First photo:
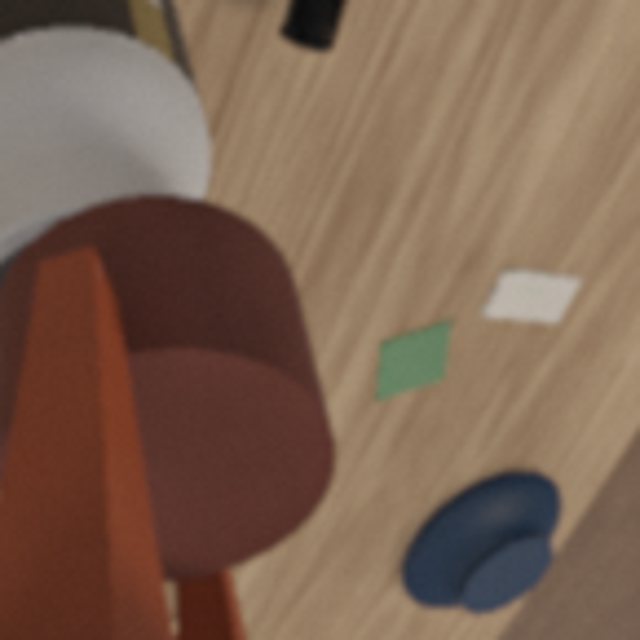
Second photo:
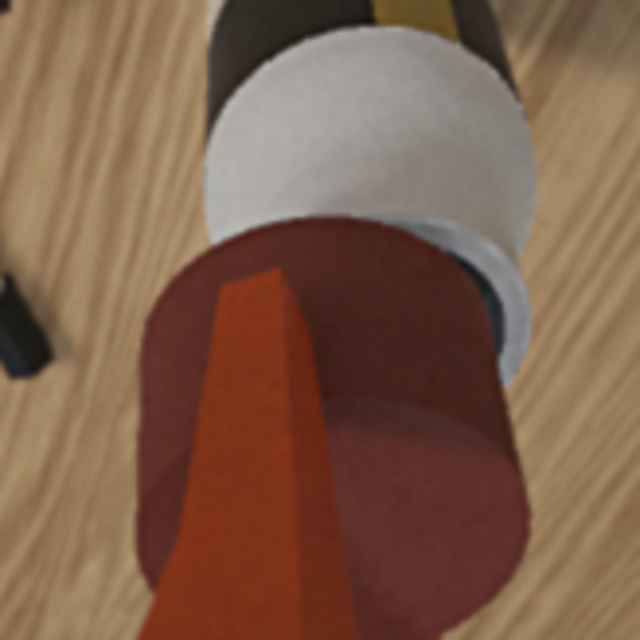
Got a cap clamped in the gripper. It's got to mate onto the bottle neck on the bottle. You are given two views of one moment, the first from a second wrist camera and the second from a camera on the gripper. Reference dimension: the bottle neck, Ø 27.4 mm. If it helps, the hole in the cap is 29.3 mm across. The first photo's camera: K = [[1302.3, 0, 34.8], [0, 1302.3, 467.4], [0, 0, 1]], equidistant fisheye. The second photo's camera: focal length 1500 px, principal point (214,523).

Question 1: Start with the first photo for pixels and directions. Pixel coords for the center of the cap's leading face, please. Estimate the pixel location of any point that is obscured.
(147,316)

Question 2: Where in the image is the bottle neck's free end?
(81,306)

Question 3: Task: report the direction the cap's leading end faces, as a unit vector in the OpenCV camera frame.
[-0.02, -0.73, 0.68]

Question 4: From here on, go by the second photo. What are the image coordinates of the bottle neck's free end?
(387,339)

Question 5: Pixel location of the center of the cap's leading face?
(314,358)

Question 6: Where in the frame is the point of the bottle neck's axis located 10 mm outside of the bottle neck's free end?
(395,405)

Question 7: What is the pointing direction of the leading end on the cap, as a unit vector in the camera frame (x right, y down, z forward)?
[-0.02, -0.73, 0.68]

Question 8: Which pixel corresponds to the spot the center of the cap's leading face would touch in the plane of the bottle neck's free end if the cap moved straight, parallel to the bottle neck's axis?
(313,343)

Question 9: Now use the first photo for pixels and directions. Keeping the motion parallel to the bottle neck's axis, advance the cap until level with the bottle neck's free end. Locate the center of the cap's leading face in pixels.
(145,301)

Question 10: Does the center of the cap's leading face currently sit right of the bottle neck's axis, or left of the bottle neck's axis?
Right

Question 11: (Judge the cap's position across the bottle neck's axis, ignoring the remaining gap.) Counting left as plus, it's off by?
-7.0 mm

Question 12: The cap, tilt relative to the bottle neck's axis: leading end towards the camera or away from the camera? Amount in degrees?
4° away

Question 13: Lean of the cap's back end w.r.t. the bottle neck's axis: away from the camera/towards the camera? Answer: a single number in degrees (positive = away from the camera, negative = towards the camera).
-4
